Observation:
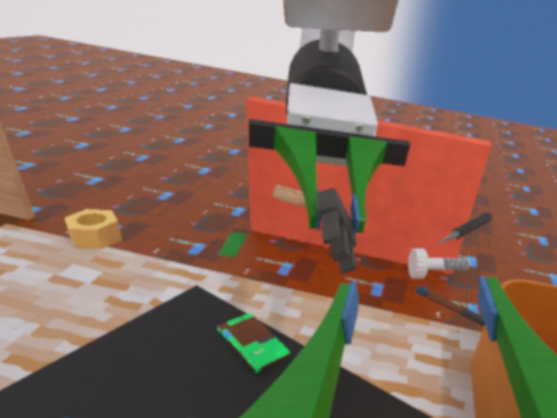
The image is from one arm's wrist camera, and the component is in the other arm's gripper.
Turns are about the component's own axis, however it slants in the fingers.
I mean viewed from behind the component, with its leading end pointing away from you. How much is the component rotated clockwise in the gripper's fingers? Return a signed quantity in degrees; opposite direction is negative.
31

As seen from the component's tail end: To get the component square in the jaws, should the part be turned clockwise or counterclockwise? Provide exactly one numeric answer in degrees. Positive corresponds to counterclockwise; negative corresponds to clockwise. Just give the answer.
31

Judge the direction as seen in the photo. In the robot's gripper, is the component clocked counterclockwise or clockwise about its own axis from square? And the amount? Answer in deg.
31° counterclockwise

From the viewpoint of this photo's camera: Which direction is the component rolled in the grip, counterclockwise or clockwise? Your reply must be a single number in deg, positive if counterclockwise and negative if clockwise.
31
